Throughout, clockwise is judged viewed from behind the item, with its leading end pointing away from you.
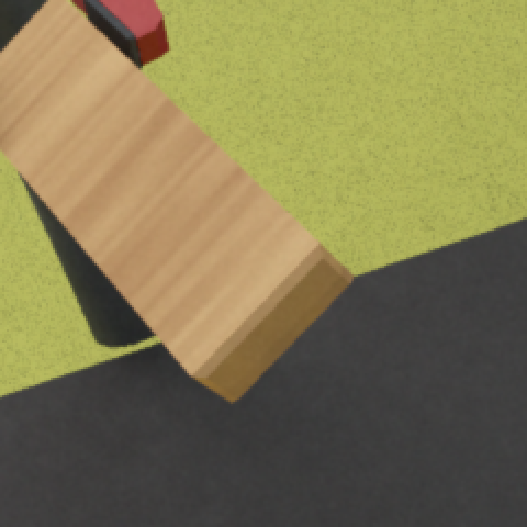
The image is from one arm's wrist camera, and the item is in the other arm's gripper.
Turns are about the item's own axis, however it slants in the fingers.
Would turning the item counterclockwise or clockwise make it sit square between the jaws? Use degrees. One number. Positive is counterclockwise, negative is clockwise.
26
